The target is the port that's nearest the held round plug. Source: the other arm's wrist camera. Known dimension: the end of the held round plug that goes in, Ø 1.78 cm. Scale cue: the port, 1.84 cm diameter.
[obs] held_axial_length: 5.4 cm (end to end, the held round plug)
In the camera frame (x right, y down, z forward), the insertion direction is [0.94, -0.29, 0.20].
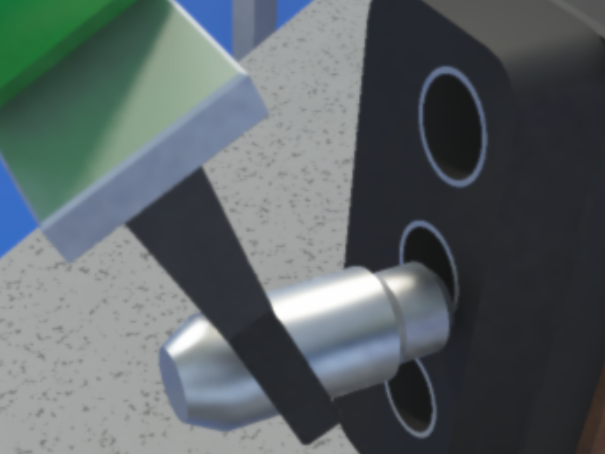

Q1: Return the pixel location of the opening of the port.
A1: [428, 273]
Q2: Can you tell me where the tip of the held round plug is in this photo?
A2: [435, 303]
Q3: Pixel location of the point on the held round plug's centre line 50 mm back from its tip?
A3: [193, 378]
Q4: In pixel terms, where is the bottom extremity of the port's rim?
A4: [441, 318]
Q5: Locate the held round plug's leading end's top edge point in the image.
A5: [426, 272]
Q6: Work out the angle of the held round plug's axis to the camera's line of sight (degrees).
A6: 63°
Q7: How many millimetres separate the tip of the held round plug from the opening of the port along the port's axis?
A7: 1.3 mm
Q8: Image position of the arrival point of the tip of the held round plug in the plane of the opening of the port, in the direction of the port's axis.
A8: [442, 301]
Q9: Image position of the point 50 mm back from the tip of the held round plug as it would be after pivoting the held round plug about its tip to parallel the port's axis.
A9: [194, 376]
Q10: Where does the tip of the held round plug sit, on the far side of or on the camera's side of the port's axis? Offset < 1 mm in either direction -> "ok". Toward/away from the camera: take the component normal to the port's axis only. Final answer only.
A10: Camera's side
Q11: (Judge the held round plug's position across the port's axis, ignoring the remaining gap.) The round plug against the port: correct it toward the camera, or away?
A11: away
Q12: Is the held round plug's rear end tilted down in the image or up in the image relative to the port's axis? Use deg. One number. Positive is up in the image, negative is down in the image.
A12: 0
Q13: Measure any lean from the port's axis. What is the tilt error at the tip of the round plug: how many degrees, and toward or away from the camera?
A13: 2° toward the camera
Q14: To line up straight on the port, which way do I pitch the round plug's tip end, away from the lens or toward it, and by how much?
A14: Away from the lens, 2°
